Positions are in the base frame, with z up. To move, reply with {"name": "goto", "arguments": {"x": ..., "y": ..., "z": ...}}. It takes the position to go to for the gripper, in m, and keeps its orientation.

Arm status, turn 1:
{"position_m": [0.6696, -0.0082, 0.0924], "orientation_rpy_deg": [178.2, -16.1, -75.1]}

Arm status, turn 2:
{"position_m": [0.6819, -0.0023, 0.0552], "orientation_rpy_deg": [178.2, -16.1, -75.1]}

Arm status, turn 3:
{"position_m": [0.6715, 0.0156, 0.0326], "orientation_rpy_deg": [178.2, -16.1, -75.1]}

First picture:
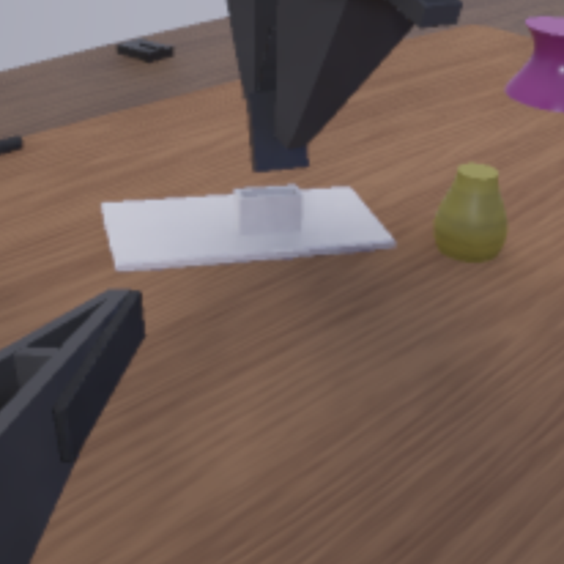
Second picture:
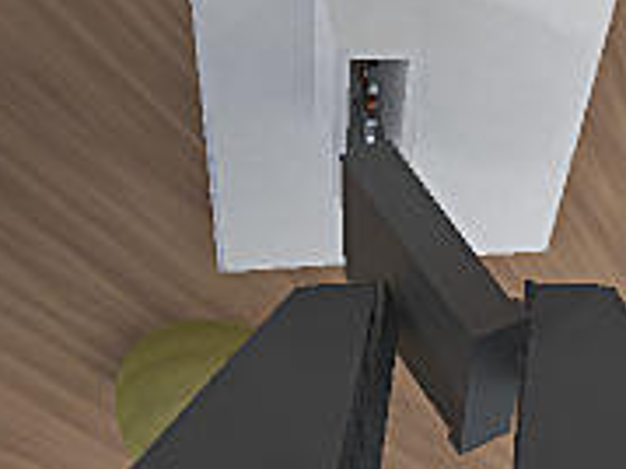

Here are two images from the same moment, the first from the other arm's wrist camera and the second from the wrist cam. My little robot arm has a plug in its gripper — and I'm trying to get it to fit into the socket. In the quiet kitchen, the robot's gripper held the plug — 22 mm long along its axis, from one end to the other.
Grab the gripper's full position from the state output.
[0.6715, 0.0156, 0.0326]
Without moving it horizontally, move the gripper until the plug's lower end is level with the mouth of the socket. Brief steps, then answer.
Now at [0.6715, 0.0156, 0.0326]
Move by [0.0000, 0.0000, -0.0072]
x: 0.6715 + 0.0000 = 0.6715
y: 0.0156 + 0.0000 = 0.0156
z: 0.0326 - 0.0072 = 0.0254
=> {"name": "goto", "arguments": {"x": 0.6715, "y": 0.0156, "z": 0.0254}}
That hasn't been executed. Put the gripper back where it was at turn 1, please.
{"name": "goto", "arguments": {"x": 0.6696, "y": -0.0082, "z": 0.0924}}
